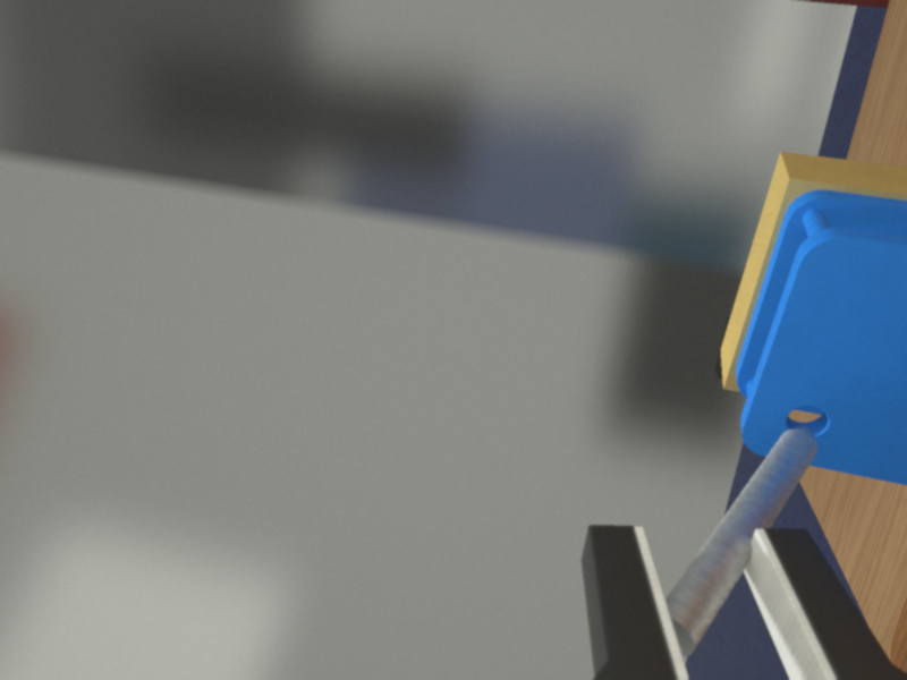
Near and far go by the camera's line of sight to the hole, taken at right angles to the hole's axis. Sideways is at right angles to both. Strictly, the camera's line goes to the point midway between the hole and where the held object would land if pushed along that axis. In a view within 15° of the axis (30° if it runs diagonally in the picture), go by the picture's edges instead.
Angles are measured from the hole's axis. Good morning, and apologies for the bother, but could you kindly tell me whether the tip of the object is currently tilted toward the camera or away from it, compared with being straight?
Away

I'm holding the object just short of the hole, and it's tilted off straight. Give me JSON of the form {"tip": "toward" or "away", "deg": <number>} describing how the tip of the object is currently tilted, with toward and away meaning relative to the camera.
{"tip": "away", "deg": 11}

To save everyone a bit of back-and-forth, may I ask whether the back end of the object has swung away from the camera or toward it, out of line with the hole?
Toward

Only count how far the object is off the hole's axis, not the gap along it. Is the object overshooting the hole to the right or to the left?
left

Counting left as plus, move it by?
-1.0 mm

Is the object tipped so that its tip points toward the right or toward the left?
Its tip points toward the right.

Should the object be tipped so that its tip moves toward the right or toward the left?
Its tip should move toward the left.

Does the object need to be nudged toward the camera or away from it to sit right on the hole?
Away from it

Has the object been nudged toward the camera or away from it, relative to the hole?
Toward it

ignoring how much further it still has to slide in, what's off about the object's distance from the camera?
it's too close
